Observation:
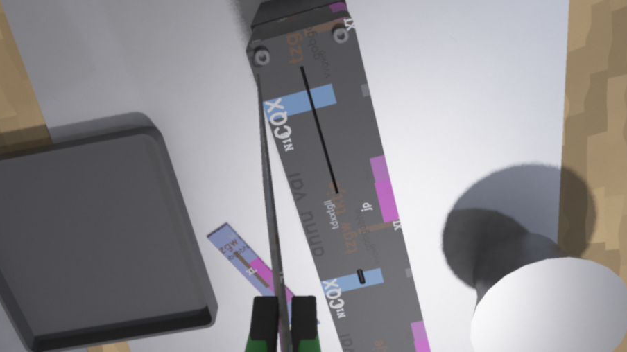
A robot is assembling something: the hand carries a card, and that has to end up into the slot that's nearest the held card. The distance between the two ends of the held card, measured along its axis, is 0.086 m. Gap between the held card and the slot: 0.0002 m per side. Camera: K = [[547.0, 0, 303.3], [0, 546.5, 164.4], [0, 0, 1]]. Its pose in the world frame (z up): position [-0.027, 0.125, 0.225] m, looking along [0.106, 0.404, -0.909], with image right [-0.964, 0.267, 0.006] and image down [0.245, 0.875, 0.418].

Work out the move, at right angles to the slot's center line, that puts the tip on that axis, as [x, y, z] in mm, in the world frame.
[-18.2, 13.3, 0.0]
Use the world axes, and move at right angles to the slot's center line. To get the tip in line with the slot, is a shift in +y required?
yes
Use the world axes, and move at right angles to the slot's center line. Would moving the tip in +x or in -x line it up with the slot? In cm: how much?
-x, 1.82 cm
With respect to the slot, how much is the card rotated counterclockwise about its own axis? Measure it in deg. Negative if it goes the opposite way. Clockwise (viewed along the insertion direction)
-15
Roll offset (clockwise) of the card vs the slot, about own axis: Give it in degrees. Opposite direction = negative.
15
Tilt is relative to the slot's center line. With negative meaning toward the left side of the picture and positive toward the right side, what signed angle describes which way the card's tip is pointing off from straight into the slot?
-8°
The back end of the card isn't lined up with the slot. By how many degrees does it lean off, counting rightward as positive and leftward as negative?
+8°
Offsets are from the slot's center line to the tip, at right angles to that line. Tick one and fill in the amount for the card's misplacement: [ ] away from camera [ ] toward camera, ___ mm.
Toward camera, 7.1 mm
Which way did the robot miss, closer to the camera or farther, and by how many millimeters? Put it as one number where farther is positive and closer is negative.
-7.1 mm
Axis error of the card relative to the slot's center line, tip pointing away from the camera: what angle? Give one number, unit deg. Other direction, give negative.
-25
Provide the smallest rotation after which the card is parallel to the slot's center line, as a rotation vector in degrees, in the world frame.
[26, 0, 0]
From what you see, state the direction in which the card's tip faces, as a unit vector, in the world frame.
[0.01, -0.44, -0.90]
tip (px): (261, 134)
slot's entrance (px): (320, 133)
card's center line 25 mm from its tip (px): (267, 191)
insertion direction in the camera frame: [-0.01, -0.42, 0.91]
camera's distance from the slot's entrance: 21.1 cm
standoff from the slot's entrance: 2.12 cm
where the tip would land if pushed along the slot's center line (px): (264, 113)
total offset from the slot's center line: 2.26 cm
